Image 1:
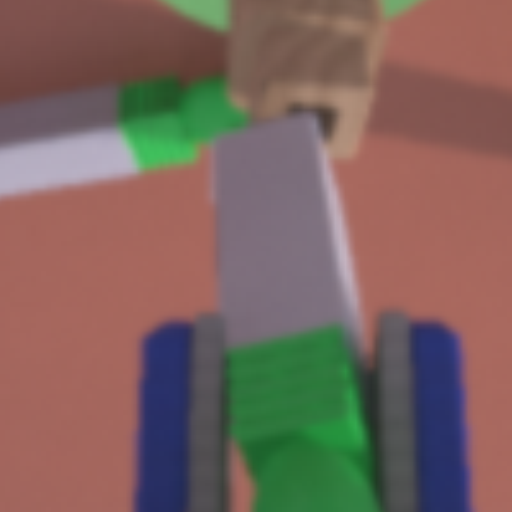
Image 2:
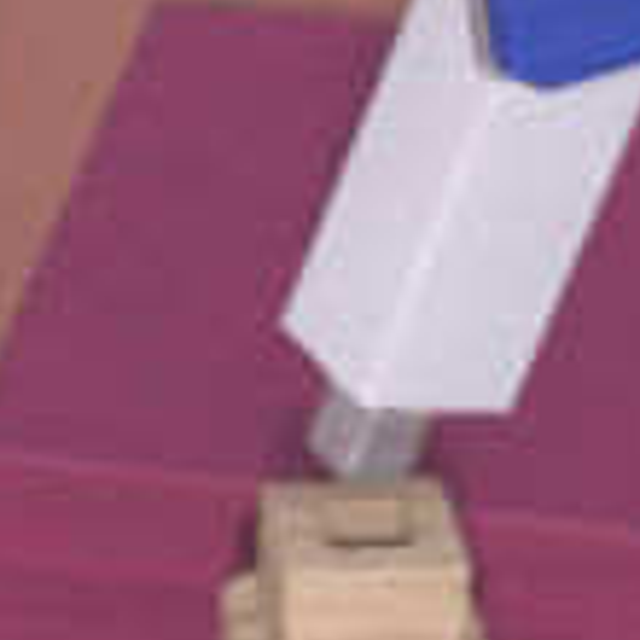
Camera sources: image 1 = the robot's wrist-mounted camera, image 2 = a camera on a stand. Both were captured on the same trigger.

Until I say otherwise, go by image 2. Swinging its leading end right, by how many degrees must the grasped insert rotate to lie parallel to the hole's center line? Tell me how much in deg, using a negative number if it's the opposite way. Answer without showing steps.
17
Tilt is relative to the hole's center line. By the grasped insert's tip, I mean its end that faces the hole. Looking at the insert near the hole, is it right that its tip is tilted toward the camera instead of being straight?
Yes
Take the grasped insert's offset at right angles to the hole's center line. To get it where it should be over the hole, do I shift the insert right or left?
right
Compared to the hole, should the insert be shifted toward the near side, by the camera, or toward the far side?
Toward the near side, 3.7 mm.
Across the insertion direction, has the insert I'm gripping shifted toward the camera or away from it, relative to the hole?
It has shifted away from the camera.
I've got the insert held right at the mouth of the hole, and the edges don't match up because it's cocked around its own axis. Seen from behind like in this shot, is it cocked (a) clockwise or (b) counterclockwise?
b
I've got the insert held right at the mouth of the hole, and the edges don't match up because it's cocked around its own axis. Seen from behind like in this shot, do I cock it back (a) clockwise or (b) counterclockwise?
a
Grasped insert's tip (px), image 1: (272, 137)
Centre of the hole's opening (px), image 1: (309, 123)
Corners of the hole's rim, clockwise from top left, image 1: (287, 102), (341, 107), (331, 143), (277, 138)
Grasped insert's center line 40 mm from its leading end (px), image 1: (304, 412)
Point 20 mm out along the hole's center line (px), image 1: (319, 285)
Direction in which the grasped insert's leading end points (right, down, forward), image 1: [-0.09, -0.39, 0.92]
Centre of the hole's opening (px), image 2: (365, 524)
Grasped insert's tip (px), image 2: (355, 461)
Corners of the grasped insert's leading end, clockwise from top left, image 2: (303, 439), (366, 440), (408, 484), (344, 482)
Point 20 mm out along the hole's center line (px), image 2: (384, 232)
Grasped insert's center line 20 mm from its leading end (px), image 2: (474, 177)
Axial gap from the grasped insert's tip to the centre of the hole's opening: 2.2 mm
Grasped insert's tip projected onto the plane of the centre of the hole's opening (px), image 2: (353, 492)
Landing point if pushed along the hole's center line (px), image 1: (272, 121)
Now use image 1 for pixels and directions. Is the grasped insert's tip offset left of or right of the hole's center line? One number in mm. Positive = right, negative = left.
-3.7
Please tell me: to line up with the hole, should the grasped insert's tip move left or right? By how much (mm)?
Right, 3.7 mm
